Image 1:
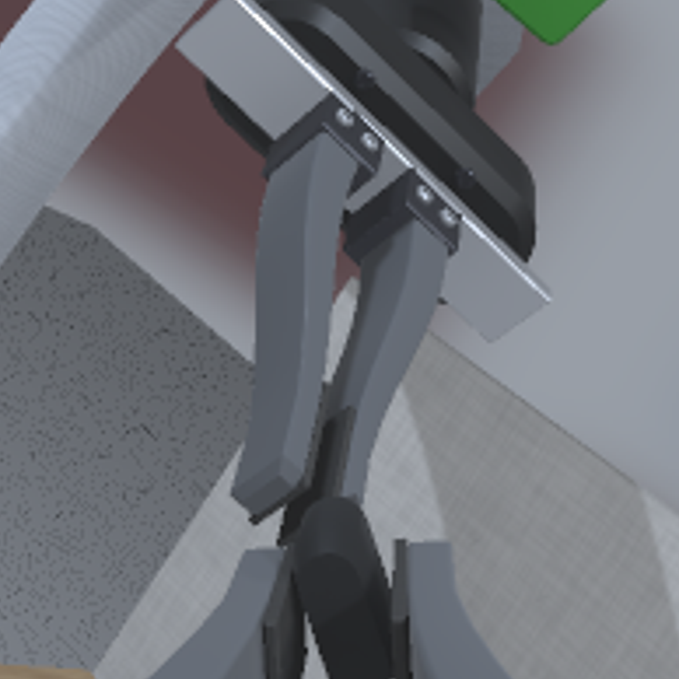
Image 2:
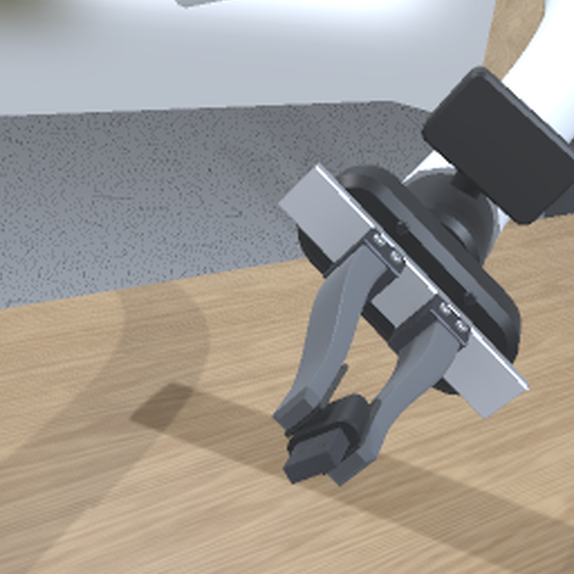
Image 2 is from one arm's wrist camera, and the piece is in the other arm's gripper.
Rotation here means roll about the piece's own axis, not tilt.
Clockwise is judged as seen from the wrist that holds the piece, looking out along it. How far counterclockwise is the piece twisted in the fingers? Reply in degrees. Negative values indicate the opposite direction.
16
